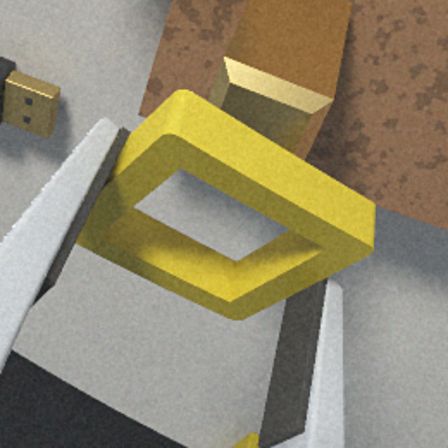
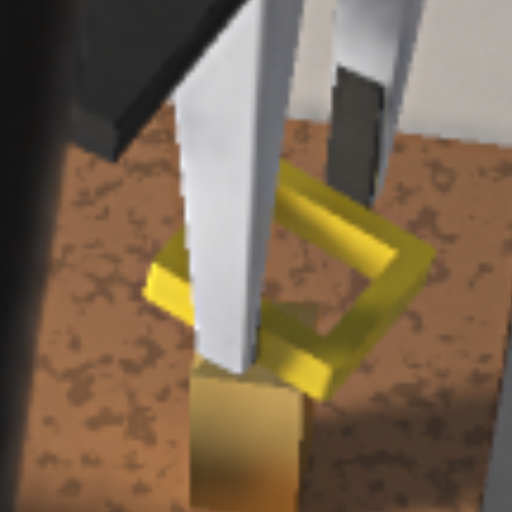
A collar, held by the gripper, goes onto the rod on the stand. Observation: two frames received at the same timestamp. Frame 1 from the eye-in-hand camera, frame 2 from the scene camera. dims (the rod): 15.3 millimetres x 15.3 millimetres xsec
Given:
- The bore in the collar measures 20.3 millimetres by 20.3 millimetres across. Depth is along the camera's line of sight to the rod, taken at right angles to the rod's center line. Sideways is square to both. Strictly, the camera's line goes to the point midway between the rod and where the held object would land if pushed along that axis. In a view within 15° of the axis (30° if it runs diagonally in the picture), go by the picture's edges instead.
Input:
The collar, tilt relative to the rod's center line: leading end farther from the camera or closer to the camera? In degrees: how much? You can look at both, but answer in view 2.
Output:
4.0 degrees closer
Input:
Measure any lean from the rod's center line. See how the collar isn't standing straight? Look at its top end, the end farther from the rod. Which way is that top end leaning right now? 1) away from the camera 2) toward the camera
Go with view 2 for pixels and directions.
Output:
1
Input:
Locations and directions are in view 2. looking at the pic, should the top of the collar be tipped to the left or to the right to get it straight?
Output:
left
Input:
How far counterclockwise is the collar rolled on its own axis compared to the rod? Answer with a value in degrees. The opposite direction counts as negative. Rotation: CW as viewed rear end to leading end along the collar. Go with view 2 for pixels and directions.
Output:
-20.7
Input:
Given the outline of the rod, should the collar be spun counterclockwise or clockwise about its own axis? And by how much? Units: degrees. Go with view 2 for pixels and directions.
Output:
20.7 degrees counterclockwise
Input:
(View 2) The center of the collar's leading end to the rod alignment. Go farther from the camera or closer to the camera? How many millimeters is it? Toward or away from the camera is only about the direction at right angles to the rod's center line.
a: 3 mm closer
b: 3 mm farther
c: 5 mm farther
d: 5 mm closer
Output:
b
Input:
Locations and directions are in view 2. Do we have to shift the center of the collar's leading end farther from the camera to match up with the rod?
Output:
Yes
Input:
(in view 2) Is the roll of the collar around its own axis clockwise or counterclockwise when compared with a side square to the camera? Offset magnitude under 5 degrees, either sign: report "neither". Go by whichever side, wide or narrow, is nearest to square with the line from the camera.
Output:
Clockwise
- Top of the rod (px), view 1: (257, 130)
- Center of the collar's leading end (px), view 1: (217, 200)
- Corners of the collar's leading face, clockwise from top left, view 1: (69, 191), (182, 83), (381, 205), (243, 283)
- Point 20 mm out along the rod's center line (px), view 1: (226, 233)
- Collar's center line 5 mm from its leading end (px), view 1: (209, 233)
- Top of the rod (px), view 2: (255, 329)
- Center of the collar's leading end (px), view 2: (284, 290)
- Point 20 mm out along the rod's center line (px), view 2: (258, 229)
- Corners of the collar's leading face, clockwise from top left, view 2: (245, 179), (426, 284), (325, 406), (139, 296)
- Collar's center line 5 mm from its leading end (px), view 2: (293, 264)
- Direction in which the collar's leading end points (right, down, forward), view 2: [-0.19, 0.59, 0.78]
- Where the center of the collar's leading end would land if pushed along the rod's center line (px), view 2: (282, 345)
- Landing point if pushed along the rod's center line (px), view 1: (235, 147)
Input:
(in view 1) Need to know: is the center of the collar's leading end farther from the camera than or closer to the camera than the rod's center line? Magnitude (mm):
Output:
4 mm farther
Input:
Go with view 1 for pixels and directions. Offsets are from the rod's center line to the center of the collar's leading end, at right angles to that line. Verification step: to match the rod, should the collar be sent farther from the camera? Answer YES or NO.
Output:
NO
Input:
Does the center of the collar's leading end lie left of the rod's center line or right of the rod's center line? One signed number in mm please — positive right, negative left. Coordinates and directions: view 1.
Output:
-2
